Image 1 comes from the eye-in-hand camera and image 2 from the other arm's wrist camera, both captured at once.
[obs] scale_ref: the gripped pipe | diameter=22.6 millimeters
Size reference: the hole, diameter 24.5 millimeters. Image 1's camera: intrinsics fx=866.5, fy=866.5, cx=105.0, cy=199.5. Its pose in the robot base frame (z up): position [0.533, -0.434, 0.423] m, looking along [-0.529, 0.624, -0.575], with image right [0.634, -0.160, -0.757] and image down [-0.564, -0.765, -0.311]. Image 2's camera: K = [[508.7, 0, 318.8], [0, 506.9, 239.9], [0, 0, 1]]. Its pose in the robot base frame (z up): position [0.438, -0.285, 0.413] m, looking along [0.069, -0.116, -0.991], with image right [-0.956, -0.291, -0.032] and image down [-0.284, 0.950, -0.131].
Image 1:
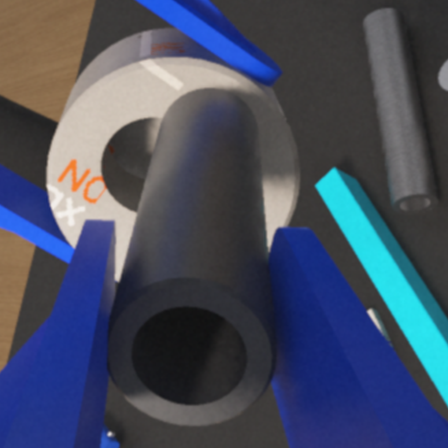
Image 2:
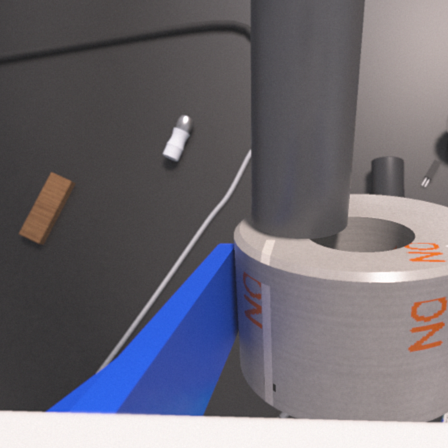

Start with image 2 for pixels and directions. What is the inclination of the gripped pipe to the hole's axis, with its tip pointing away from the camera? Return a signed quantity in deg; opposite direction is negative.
4
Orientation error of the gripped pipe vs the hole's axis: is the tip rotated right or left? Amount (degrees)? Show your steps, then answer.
Tip at (299,219)
30 mm back along its center line: (304,88)
If it were straight, that would be at (299,87)
The difference has a component of 6.0 px right
At about 4.68 px/mm, that's 6.0 / 4.68 = 1.3 mm
Its back end leans asin(1.3 / 30) = 2° that way, so its tip points left
Answer: 2 degrees left
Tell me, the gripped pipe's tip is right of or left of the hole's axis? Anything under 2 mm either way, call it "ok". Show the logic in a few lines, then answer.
Tip at (299,219), hole at (360,232)
Gap along the axis ≈ 1.0 mm
Pushed straight in, it lands at (299,223)
Its miss has a component of 60.5 px left
Scale that way ≈ 4.34 px/mm
Offset = 60.5 / 4.34 = 13.9 mm
Answer: left
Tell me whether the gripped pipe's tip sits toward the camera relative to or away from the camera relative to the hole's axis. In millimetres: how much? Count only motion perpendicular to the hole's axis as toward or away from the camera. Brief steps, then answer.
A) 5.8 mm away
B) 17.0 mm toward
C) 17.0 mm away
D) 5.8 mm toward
Image 2: tip at (299,219), hole at (360,232)
Image 1: tip at (208,135), hole at (152,167)
Let g be the gap along the axis, d the offset away from image 2's camera, and s the offset to the right in image 2
s ≈ -13.9 mm
In image 2 it looks 2.5 mm out along the axis: 0.95 g + 0.32 d + 0.02 s = 2.5
In image 1 it looks 12.5 mm across the axis (right is positive): 0.84 d - 0.55 s = 12.5
Solving: g = 1.0 mm, d = 5.8 mm
Answer: A
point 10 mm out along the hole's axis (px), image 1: (152,182)
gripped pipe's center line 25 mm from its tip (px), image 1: (205,174)
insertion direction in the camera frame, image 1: [0.06, -0.38, 0.92]
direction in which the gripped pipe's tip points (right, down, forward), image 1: [0.14, -0.38, 0.92]
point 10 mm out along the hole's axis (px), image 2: (361,189)
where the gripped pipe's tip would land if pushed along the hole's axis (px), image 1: (208,134)
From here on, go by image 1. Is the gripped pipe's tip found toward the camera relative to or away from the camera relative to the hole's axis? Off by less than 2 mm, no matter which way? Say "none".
toward
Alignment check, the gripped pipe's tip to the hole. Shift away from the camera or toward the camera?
away
